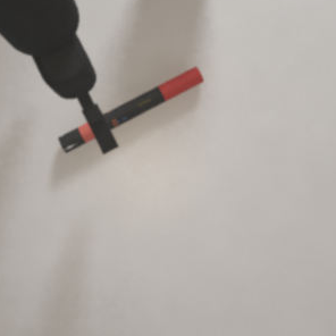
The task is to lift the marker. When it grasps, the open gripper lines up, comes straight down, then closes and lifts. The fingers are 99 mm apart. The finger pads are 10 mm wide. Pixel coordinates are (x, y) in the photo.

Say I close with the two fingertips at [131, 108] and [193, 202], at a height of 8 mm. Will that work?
No.
